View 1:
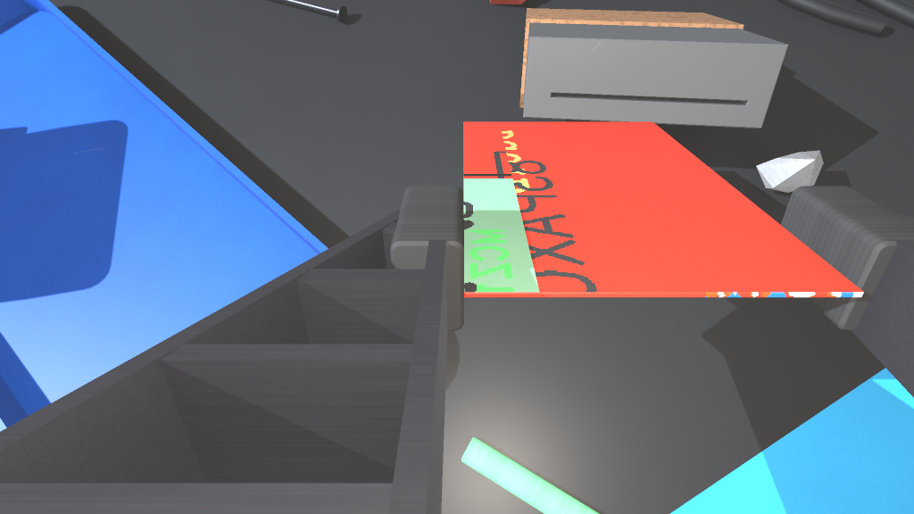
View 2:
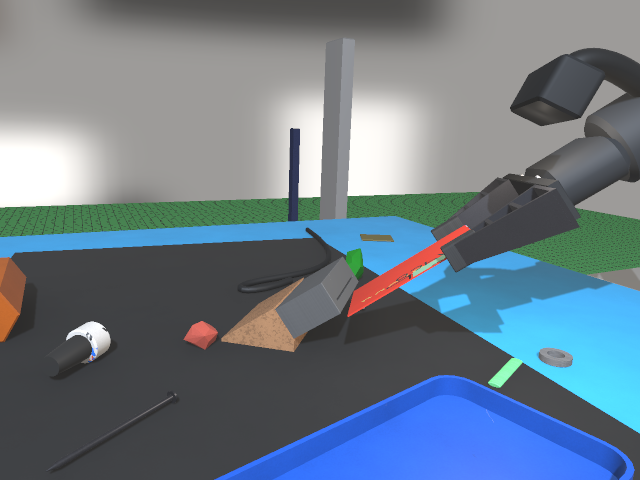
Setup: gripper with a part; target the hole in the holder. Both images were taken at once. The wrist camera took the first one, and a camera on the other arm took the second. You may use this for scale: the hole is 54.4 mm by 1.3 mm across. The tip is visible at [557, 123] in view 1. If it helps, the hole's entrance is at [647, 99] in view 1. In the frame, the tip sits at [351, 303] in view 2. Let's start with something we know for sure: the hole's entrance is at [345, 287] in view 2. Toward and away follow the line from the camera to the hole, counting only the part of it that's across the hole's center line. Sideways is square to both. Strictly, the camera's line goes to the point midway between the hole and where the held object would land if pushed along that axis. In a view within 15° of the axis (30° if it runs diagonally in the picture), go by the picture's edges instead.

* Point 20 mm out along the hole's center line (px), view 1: [663, 118]
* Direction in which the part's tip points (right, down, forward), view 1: [0.00, -0.50, 0.87]
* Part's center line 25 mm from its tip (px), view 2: [384, 283]
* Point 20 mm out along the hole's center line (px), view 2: [370, 273]
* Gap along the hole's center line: 5.7 mm
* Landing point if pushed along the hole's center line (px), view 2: [343, 307]
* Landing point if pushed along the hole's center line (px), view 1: [556, 117]
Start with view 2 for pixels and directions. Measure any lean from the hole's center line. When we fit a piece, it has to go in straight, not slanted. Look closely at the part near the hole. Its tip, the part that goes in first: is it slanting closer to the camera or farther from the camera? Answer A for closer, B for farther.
A
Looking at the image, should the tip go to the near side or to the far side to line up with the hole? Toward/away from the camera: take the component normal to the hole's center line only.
Far side
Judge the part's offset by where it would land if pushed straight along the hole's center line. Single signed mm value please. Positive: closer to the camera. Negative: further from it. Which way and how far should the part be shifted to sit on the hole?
-23.3
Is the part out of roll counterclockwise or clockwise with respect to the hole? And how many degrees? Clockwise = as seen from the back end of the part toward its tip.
1° counterclockwise
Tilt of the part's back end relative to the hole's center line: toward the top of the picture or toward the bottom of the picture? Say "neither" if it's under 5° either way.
neither
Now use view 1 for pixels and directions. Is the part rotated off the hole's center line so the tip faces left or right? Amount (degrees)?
6° left
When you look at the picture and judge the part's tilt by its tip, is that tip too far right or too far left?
The tip is too far left.
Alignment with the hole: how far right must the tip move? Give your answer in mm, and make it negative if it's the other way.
+24.3
